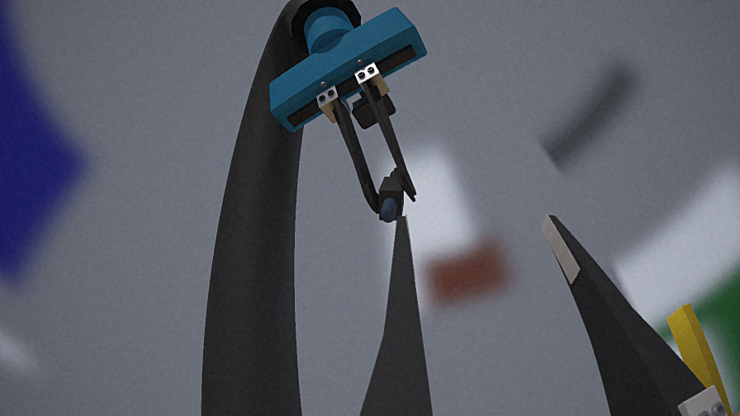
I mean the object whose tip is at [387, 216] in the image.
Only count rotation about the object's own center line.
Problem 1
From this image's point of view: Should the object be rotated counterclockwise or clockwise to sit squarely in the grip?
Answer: Counterclockwise

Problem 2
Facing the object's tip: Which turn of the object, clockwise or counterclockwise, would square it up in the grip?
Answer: Counterclockwise

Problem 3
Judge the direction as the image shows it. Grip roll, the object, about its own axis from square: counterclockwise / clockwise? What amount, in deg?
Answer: 28° clockwise
